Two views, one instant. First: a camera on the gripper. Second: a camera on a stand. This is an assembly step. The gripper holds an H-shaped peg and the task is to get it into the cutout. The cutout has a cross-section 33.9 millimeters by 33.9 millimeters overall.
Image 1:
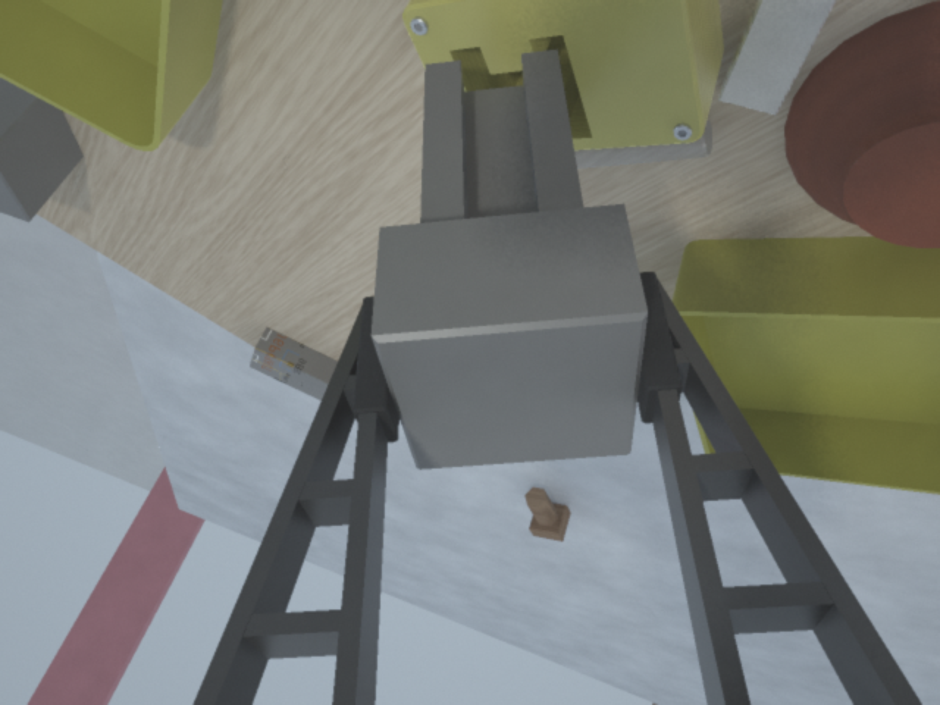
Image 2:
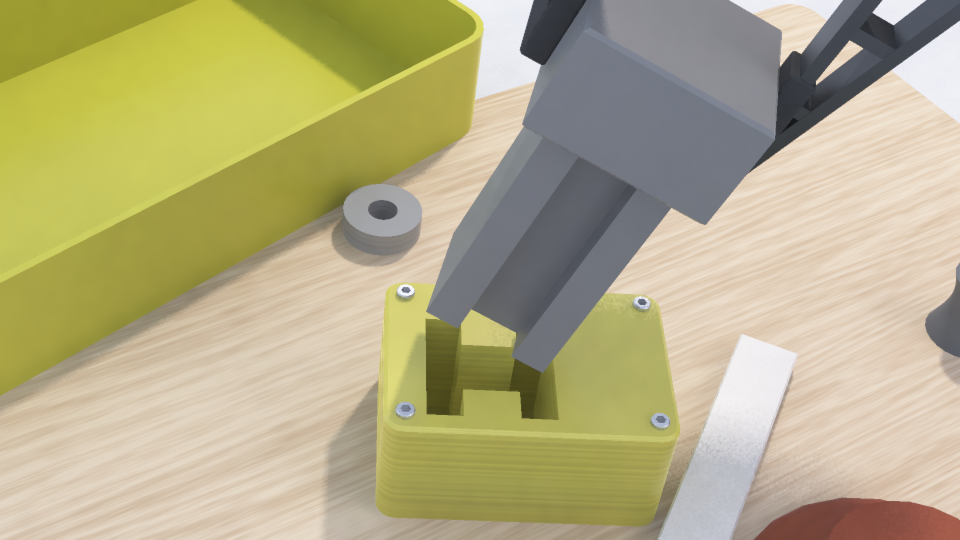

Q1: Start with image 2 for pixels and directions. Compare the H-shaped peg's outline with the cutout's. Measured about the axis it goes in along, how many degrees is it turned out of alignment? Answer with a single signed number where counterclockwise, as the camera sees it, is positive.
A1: -14 degrees

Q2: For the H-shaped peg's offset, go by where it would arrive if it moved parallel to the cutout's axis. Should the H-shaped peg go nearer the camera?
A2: Yes

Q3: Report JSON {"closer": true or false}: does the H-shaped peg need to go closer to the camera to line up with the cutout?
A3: {"closer": true}

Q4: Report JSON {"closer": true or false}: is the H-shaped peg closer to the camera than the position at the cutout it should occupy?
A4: {"closer": false}

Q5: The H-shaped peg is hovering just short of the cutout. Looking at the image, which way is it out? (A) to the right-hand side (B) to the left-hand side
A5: B

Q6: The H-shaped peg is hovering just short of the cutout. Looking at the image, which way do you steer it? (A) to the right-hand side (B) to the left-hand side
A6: A

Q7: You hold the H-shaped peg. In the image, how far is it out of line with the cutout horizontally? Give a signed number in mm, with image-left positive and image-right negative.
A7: +1.1 mm

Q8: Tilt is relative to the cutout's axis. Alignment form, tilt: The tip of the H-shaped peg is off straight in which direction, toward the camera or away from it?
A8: The tip is off straight by 3° toward the camera.

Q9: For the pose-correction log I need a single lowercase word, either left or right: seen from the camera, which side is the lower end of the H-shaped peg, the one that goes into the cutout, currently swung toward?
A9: left

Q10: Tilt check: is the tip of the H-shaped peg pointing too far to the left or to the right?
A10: left

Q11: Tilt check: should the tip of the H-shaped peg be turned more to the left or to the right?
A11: right
